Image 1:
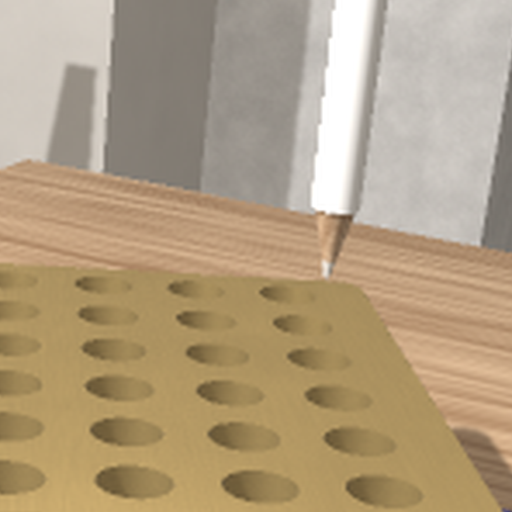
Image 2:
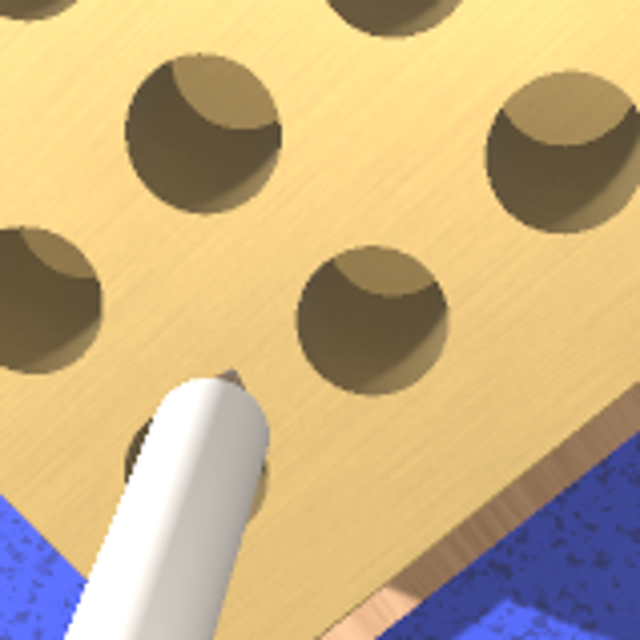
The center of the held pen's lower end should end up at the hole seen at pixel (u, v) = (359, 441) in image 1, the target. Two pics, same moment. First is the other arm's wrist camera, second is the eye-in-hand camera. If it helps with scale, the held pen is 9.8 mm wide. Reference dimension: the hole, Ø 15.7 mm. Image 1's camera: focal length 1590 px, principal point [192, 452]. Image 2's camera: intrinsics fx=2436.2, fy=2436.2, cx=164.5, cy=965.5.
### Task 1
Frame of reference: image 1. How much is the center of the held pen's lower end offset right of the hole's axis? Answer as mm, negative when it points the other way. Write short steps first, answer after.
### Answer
Leading end at [326, 277], hole at [359, 441]
Gap along the axis ≈ 37.0 mm
Pushed straight in, it lands at [305, 443]
Its miss has a component of 53.4 px left
Scale that way ≈ 4.67 px/mm
Offset = 53.4 / 4.67 = 11.4 mm
Answer: -11.4
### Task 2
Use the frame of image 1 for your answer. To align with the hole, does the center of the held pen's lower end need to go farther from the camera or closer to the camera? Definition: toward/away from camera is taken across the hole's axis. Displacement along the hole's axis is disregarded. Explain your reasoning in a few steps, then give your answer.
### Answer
Image 1: leading end at [326, 277], hole at [359, 441]
Image 2: leading end at [232, 374], hole at [372, 322]
Let g be the gap along the axis, d the offset away from image 1's camera, and s the offset to the right in image 1
s ≈ -11.4 mm
In image 1 it looks 32.3 mm out along the axis: 0.93 g + 0.38 d + 0.01 s = 32.3
In image 2 it looks -11.2 mm across the axis (right is positive): 0.76 d + 0.65 s = -11.2
Solving: g = 36.9 mm, d = -5.0 mm
Answer: Farther
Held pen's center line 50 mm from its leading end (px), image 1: [358, 28]
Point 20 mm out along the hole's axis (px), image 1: [372, 354]
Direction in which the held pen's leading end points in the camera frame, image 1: [-0.09, 0.91, 0.40]
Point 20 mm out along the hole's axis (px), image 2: [357, 391]
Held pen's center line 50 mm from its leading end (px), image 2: [148, 615]
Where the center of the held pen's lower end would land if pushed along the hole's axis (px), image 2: [276, 247]
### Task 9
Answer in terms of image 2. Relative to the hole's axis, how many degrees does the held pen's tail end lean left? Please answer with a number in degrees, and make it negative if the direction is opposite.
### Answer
0
